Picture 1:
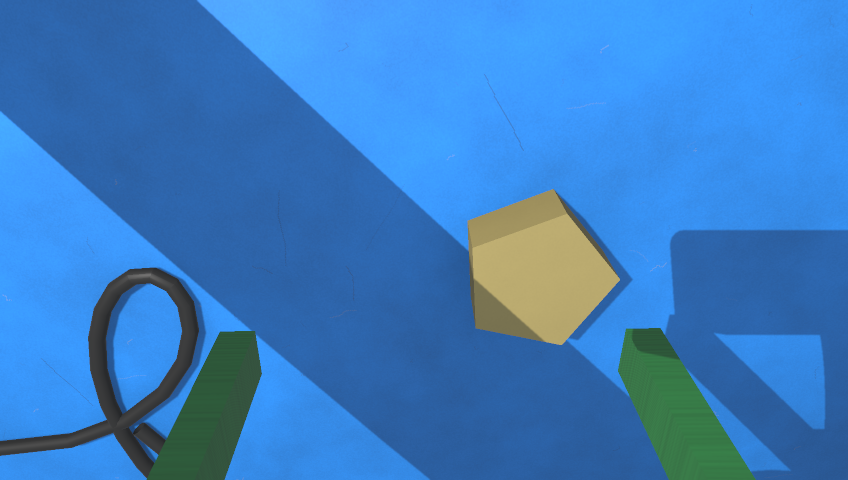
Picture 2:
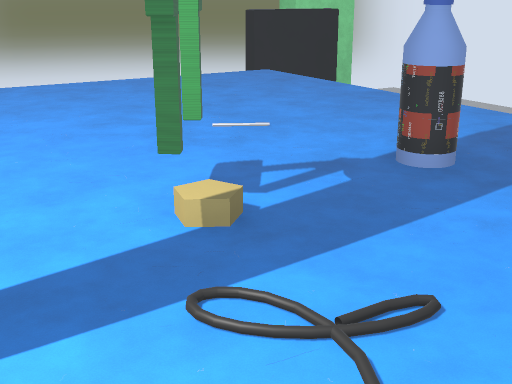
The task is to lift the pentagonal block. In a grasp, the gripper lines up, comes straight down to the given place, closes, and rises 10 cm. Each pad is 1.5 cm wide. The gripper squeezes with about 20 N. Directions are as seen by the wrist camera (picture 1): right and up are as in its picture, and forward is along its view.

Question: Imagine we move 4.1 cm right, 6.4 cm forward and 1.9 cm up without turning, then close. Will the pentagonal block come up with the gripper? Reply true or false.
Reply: true

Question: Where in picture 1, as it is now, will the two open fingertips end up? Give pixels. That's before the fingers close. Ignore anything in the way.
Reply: (410, 272) and (671, 270)

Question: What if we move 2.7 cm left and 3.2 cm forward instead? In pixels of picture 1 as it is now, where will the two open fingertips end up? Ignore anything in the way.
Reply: (206, 333) and (509, 330)

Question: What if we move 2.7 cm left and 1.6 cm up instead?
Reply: (162, 294) and (524, 292)

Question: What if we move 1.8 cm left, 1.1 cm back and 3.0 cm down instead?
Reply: (178, 471) and (567, 467)

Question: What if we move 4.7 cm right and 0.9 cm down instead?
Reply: (424, 383) and (784, 380)
